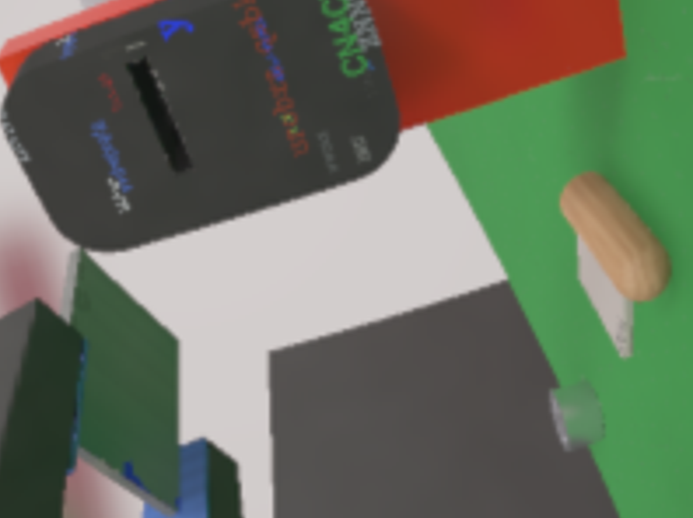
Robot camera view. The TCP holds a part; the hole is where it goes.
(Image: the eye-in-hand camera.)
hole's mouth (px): [161, 118]
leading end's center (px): [127, 297]
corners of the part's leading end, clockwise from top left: [69, 252], [80, 245], [179, 338], [169, 343]
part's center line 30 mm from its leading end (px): [116, 464]
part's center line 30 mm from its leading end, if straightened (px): [106, 452]
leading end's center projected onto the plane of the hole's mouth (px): [147, 146]

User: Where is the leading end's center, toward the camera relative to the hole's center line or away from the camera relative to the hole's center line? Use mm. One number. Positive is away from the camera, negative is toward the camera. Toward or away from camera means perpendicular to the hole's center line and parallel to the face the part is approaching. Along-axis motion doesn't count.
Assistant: 7

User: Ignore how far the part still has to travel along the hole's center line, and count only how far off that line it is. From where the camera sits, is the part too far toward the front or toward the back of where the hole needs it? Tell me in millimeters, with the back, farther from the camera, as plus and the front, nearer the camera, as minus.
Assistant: +7 mm

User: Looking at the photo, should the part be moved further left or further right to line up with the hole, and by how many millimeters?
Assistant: Further right, 2 mm

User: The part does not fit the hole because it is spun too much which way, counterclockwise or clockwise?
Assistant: counterclockwise

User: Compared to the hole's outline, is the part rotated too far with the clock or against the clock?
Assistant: against
